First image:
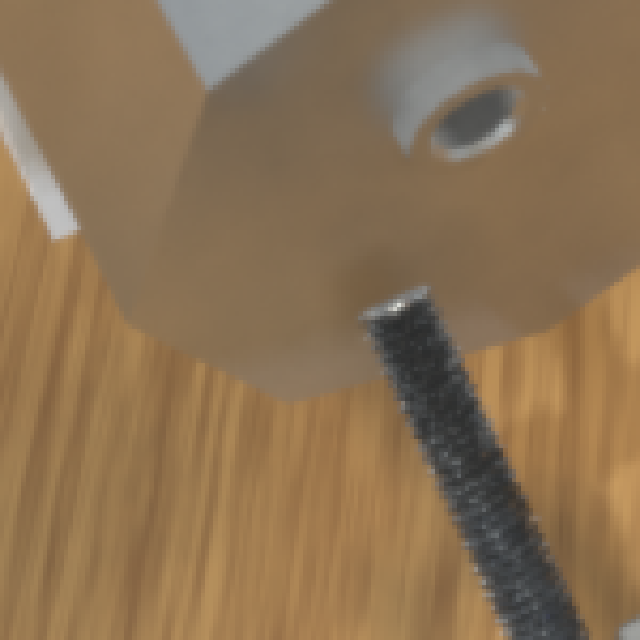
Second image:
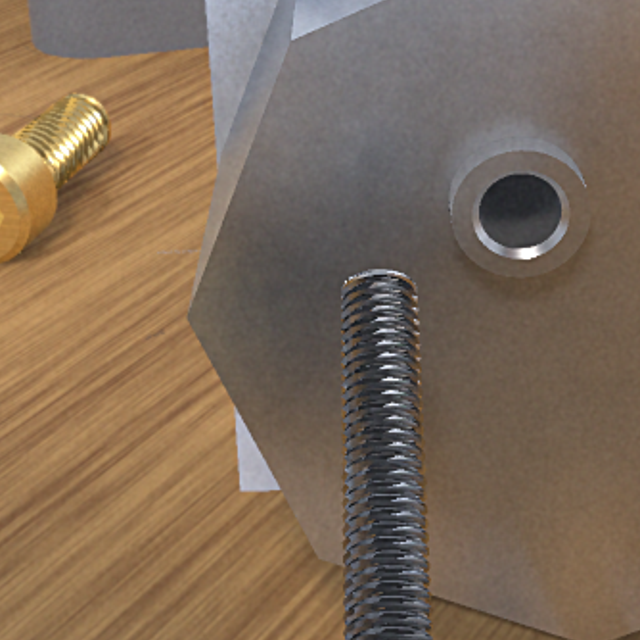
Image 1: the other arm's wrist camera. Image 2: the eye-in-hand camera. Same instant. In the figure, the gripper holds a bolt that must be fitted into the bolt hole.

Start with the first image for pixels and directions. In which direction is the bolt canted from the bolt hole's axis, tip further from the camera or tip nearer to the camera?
nearer
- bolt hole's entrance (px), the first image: (479, 124)
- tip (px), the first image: (393, 301)
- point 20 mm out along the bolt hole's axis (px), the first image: (577, 282)
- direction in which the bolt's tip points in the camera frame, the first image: [-0.41, -0.91, -0.04]
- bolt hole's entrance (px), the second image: (521, 214)
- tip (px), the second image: (379, 288)
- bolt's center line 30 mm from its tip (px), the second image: (386, 581)
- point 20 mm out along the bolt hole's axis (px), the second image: (542, 305)
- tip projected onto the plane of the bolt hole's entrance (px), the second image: (377, 232)
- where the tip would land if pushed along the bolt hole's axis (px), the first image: (335, 200)

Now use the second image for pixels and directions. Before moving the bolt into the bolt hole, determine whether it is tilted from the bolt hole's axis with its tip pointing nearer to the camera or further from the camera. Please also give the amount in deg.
nearer, 30 degrees

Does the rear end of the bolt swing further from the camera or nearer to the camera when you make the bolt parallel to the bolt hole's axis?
nearer
